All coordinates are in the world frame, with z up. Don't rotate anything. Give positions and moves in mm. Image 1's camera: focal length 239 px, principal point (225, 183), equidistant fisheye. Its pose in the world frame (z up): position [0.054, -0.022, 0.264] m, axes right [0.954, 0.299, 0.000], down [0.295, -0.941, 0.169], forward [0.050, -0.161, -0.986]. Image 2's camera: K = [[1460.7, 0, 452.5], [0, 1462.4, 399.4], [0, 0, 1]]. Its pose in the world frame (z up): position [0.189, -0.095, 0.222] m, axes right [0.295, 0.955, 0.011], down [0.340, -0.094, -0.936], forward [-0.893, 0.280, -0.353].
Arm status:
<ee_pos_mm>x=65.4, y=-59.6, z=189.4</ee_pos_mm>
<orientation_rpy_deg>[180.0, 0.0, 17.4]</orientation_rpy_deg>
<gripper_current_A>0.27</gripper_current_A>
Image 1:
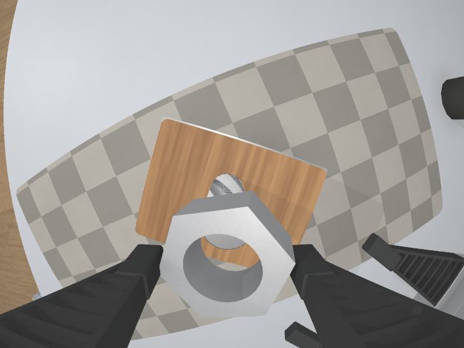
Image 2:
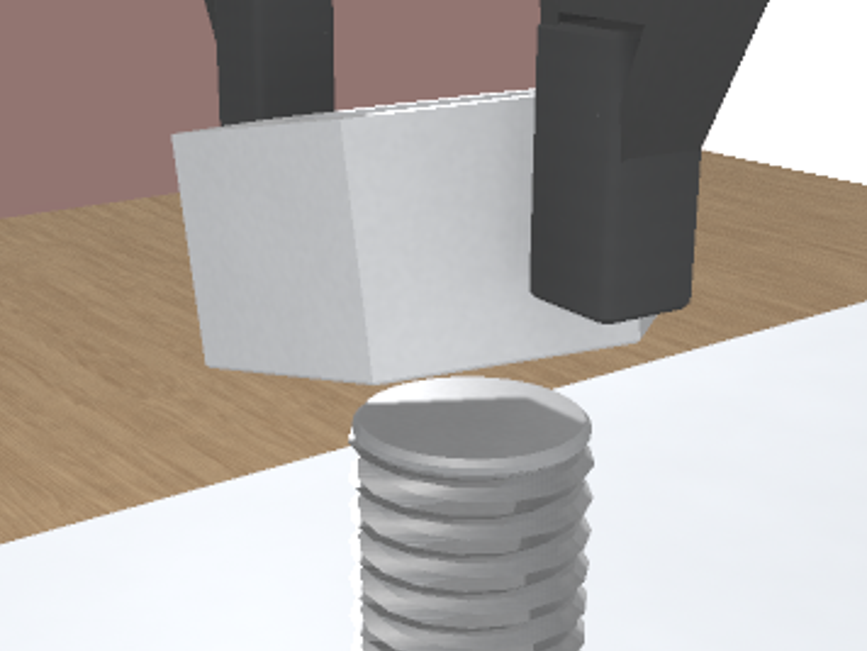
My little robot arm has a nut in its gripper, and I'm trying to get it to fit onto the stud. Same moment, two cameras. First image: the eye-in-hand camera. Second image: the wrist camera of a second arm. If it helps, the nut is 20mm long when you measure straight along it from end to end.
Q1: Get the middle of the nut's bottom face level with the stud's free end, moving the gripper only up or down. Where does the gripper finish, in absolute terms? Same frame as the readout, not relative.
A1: x=65.4, y=-59.6, z=179.8
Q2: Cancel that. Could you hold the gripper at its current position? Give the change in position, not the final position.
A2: x=0.0, y=0.0, z=0.0
